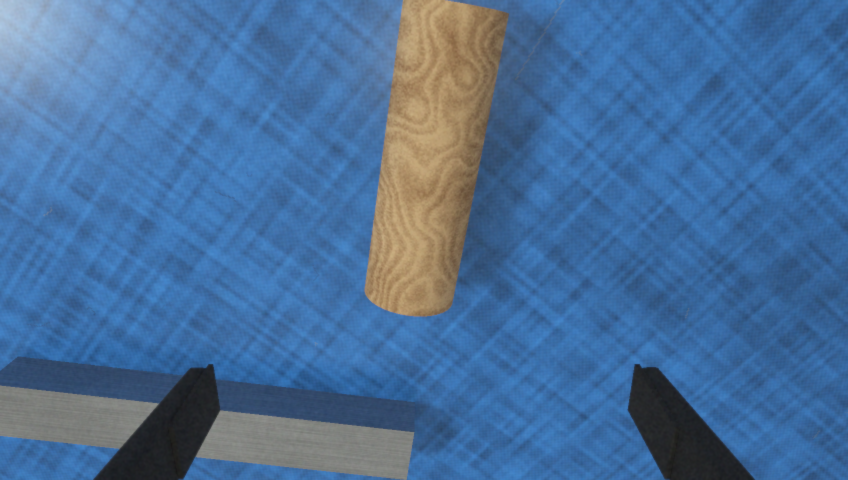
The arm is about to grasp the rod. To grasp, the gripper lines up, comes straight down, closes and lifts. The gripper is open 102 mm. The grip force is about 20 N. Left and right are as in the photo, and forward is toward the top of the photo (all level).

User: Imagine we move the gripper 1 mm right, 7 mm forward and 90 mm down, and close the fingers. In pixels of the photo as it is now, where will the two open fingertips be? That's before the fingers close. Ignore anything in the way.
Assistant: [296, 236] and [556, 236]

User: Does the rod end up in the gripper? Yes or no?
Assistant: No

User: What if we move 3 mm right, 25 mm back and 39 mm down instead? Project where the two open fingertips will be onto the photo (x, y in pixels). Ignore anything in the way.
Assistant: [277, 380] and [588, 380]

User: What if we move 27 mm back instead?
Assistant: [230, 472] and [617, 472]
